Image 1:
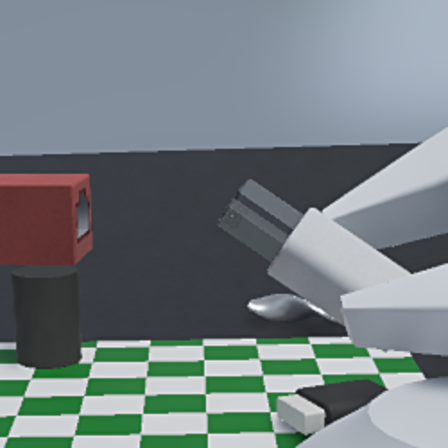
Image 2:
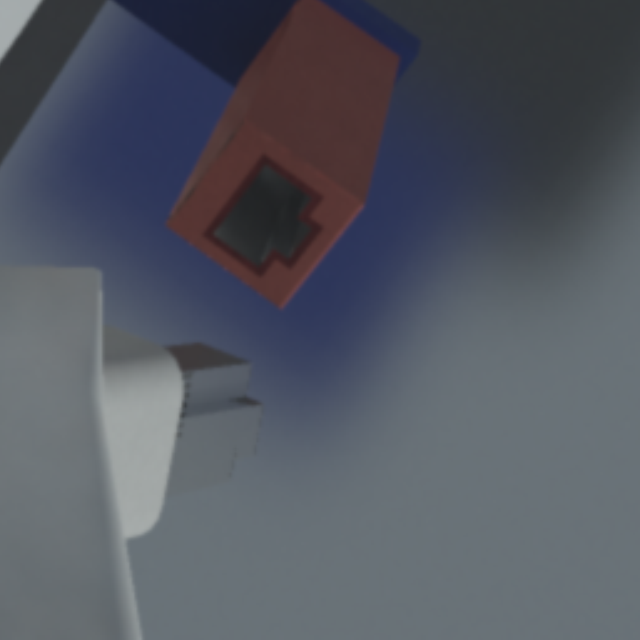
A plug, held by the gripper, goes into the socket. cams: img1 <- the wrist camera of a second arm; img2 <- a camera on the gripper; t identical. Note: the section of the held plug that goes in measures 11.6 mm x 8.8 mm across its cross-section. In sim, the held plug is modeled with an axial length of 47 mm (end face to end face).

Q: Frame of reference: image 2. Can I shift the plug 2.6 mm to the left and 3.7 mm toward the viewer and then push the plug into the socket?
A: No. Tilt the plug's rear end 31 degrees to the right and 15 degrees away from the viewer, pivoting on its leading end. Twist it 31 degrees clockwise, as seen from its rear end. Then make that move, and slide it straight in.
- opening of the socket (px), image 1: [83, 218]
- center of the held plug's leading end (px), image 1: [233, 201]
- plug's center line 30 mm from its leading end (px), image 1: [344, 277]
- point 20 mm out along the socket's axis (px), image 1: [170, 218]
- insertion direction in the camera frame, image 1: [-0.99, -0.03, 0.15]
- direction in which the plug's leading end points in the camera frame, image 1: [-0.82, -0.57, 0.02]
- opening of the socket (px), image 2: [262, 216]
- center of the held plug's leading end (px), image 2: [216, 410]
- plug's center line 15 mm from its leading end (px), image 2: [121, 427]
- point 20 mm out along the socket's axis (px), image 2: [230, 299]
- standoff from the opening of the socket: 33.9 mm
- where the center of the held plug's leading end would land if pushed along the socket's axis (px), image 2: [272, 250]
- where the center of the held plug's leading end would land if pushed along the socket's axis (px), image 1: [85, 201]

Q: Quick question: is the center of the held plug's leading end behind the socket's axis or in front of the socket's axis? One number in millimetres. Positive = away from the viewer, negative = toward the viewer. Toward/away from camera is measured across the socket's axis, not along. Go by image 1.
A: 2.3

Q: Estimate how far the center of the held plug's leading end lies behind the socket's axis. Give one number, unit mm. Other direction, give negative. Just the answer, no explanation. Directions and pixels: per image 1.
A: 2.3
